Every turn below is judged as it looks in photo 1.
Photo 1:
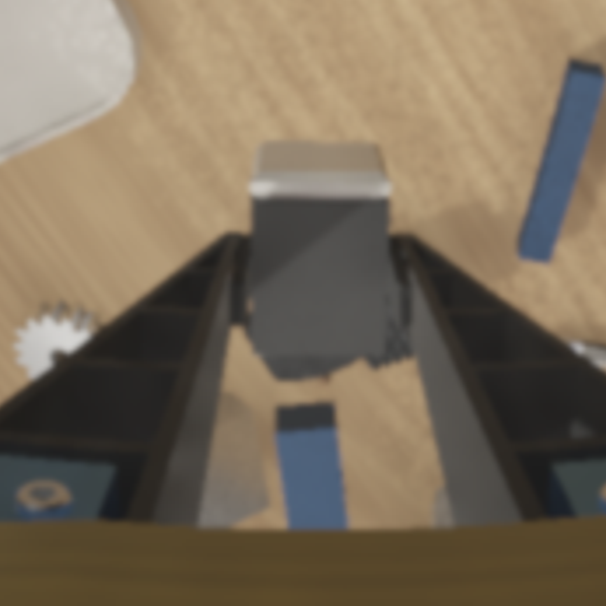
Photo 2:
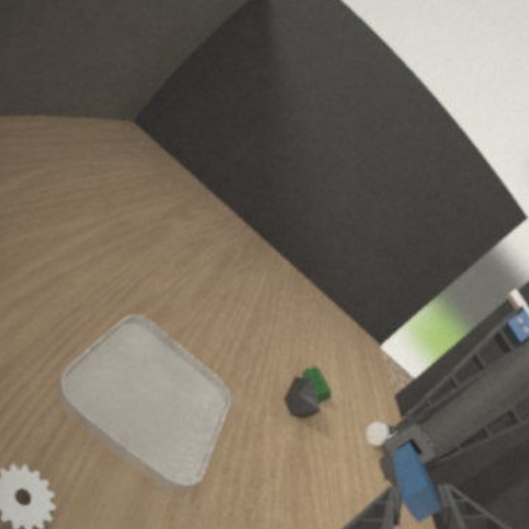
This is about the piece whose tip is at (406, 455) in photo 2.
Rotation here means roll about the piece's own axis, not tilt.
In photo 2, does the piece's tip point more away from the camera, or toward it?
Away
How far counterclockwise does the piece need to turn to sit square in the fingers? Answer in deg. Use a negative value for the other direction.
31
